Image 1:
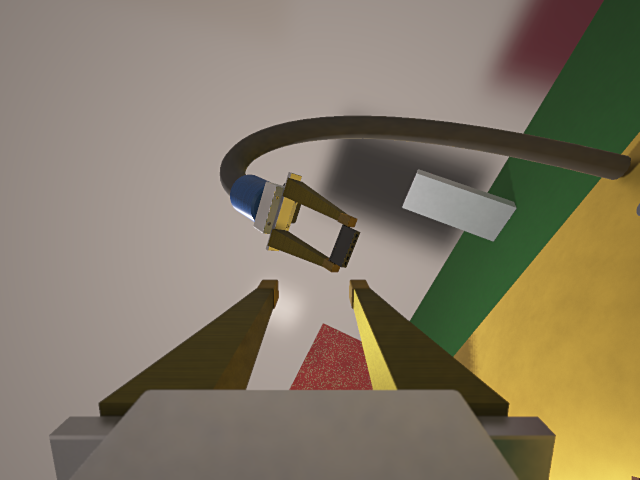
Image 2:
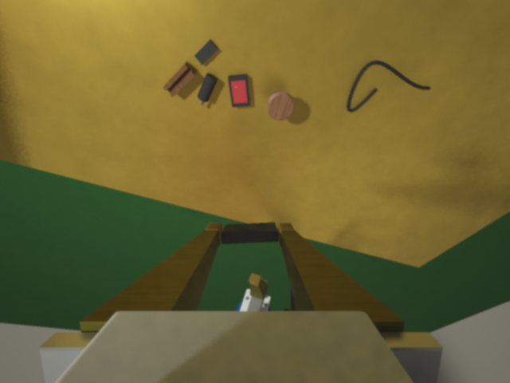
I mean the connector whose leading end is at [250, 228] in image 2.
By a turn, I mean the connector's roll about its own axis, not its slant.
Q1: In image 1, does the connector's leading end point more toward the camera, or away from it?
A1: Toward
